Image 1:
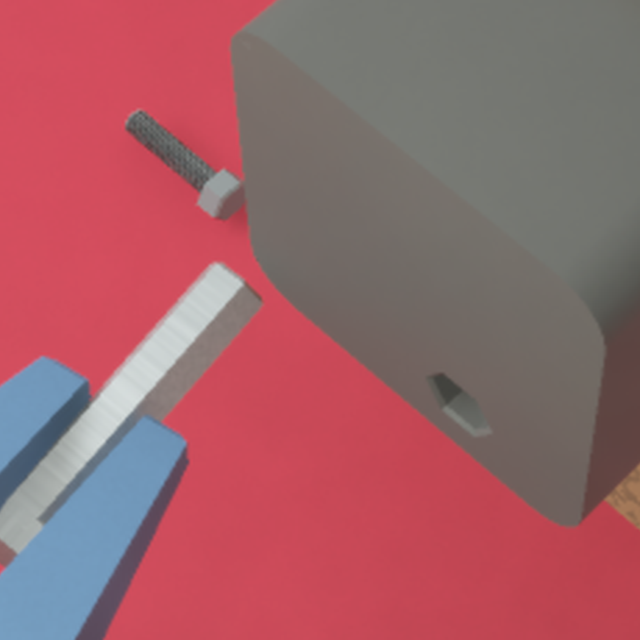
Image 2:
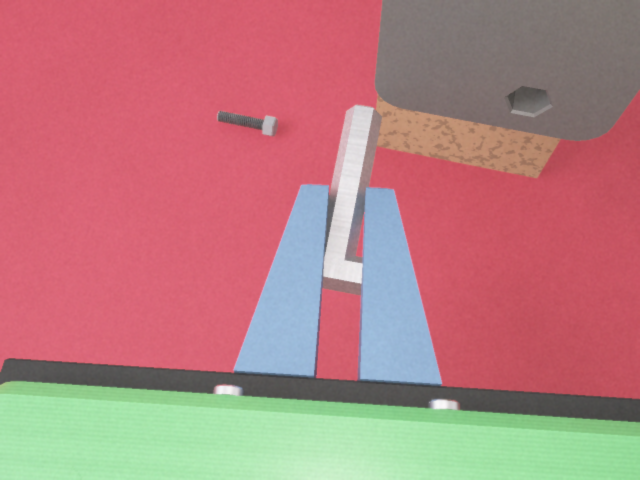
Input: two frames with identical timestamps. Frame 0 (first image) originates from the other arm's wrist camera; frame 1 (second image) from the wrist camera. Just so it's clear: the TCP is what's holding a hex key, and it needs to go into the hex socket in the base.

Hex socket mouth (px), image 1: [458, 405]
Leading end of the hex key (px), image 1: [239, 281]
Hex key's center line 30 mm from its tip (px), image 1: [63, 481]
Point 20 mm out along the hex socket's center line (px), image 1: [326, 530]
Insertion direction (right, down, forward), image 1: [0.67, -0.63, 0.39]
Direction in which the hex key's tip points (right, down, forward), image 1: [0.63, -0.75, 0.21]
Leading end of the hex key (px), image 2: [364, 111]
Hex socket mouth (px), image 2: [528, 102]
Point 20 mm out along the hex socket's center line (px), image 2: [517, 185]
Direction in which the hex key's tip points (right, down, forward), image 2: [0.20, -0.96, 0.20]
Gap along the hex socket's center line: 0.9 mm
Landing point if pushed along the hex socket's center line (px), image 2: [365, 108]
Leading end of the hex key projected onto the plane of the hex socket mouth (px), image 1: [245, 276]
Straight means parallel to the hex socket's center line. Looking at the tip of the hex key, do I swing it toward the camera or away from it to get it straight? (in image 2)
Away
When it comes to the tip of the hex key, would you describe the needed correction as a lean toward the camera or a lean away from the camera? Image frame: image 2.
Away
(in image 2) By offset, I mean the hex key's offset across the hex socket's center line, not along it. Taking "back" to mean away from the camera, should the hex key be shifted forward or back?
forward
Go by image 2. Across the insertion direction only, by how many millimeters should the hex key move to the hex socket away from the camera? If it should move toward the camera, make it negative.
-10.8 mm
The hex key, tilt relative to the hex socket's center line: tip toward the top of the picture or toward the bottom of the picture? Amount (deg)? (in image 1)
Up, 7°
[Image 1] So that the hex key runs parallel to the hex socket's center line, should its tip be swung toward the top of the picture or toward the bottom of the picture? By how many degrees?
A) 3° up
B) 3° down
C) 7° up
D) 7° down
D
